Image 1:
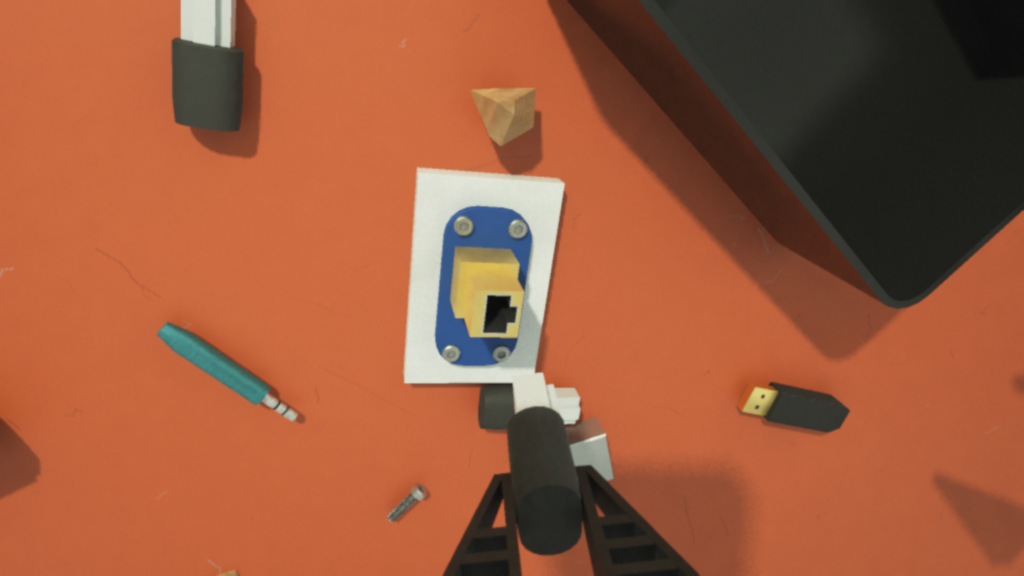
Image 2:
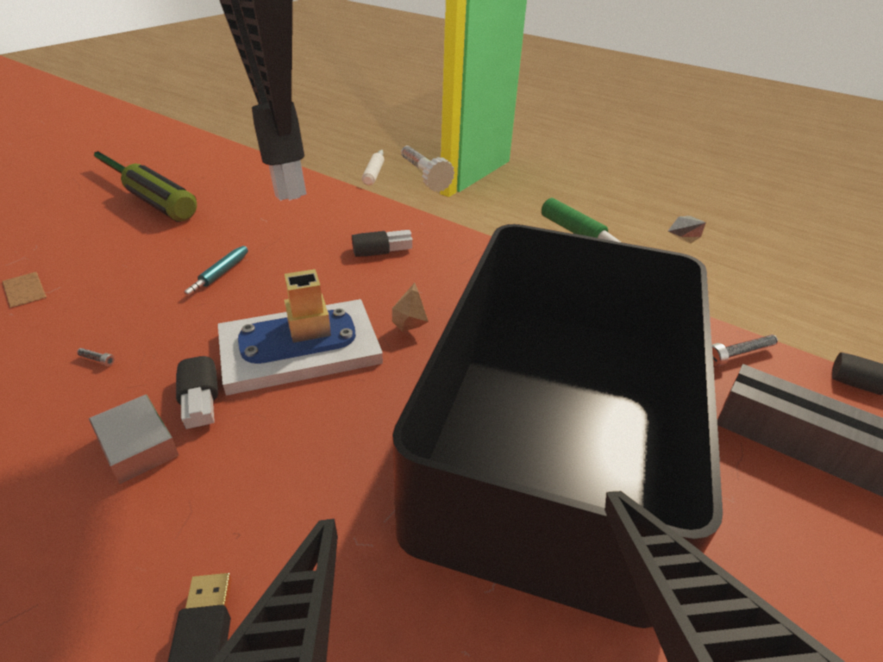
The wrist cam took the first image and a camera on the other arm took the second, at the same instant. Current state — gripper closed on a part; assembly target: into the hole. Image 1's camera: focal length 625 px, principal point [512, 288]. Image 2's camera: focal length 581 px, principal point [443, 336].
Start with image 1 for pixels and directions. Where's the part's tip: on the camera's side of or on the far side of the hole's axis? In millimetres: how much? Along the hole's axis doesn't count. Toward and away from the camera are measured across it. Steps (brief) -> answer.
Image 1: tip at [528, 395], hole at [496, 314]
Image 2: tip at [291, 195], hole at [302, 279]
Let g be the gap along the axis, d the offset away from image 1's camera, and s the offset to the right in image 1
s ≈ -0.5 mm
In image 1 it looks 19.3 mm out along the axis: 0.48 g + 0.88 d = 19.3
In image 2 it looks 35.4 mm out along the axis: 0.84 g - 0.28 d - 0.47 s = 35.4
Solving: g = 41.6 mm, d = -0.8 mm
=> 0.8 mm to the camera's side
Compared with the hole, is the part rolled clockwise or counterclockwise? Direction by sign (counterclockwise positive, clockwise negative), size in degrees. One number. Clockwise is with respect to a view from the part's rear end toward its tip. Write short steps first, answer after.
Across its tip, its midline runs from [509, 397] to [548, 393]
Matched to the hole, that would run from [509, 394] to [548, 396]
So it's rolled about 11° counterclockwise
=> 11
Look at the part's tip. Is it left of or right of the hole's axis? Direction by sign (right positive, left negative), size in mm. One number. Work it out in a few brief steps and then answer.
Tip at [528, 395], hole at [496, 314]
Gap along the axis ≈ 41.8 mm
Pushed straight in, it lands at [494, 312]
Its miss has a component of 1.7 px left
Scale that way ≈ 3.56 px/mm
Offset = 1.7 / 3.56 = 0.5 mm
=> -0.5
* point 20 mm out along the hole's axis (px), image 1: [511, 349]
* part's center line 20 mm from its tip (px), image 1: [539, 456]
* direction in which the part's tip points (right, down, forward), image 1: [-0.08, -0.43, 0.90]
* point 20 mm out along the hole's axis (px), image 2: [296, 241]
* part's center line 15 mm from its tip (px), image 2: [283, 160]
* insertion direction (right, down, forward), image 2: [-0.03, 0.77, 0.64]
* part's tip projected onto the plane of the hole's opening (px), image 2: [302, 278]
